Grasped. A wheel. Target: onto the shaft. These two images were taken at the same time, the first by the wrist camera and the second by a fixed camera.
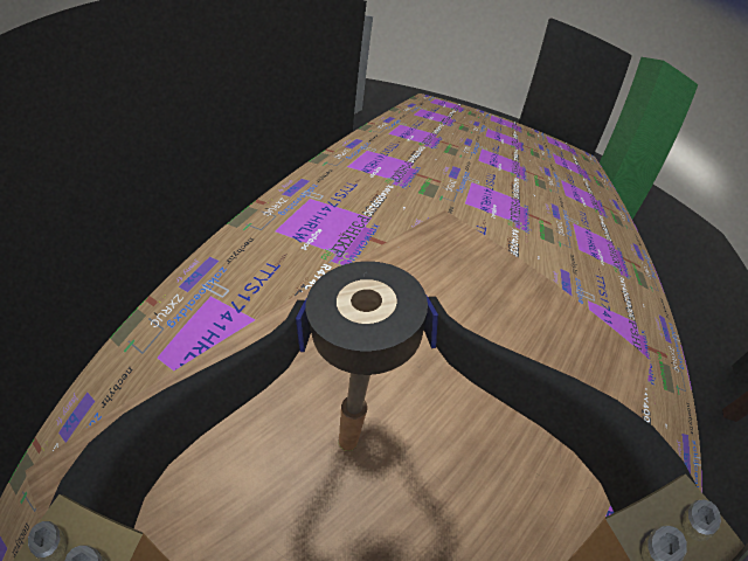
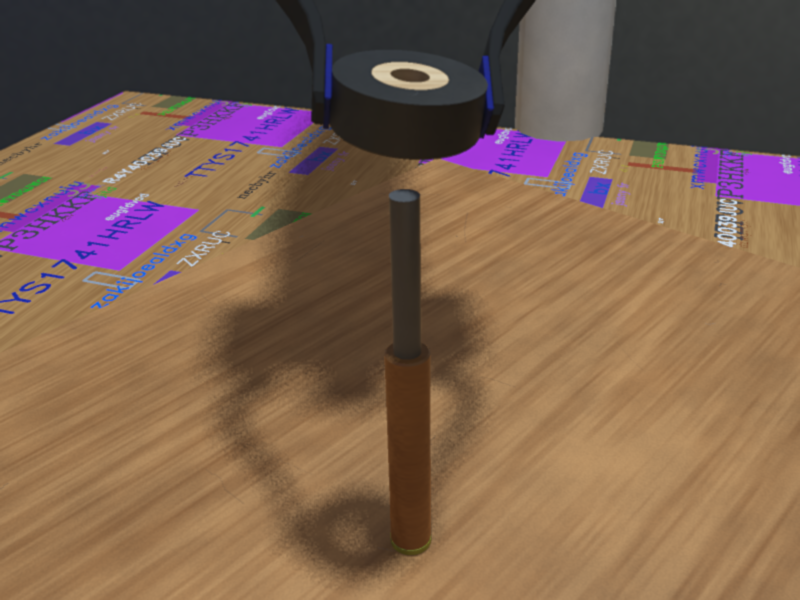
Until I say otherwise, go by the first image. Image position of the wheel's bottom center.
[367, 328]
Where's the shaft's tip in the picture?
[362, 361]
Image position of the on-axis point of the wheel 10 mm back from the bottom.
[366, 308]
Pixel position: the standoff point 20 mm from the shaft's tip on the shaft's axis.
[367, 333]
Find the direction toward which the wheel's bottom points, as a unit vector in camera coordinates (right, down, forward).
[0.00, 0.73, 0.68]
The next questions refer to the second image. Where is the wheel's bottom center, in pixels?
[404, 129]
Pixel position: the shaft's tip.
[404, 195]
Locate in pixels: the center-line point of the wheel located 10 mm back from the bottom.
[408, 91]
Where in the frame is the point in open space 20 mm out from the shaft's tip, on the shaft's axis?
[403, 123]
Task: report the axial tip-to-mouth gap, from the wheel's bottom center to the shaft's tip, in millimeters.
19.4
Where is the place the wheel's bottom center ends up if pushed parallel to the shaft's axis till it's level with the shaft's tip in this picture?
[405, 199]
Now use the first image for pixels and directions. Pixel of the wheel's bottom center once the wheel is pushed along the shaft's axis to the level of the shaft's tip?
[362, 355]
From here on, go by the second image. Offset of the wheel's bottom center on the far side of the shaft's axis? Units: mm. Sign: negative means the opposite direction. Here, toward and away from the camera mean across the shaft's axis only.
-2.6
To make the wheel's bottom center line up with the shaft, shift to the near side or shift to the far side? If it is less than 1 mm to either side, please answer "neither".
far side
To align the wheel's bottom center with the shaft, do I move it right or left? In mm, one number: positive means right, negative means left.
-0.3
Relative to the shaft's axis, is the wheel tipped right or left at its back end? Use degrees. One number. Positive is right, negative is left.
7
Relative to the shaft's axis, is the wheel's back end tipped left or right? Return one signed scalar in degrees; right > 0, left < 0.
7
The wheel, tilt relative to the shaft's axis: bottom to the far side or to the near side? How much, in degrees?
3 deg to the far side
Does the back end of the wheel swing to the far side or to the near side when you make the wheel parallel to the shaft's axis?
far side
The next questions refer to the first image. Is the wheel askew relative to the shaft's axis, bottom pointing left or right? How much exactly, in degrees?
7 deg right
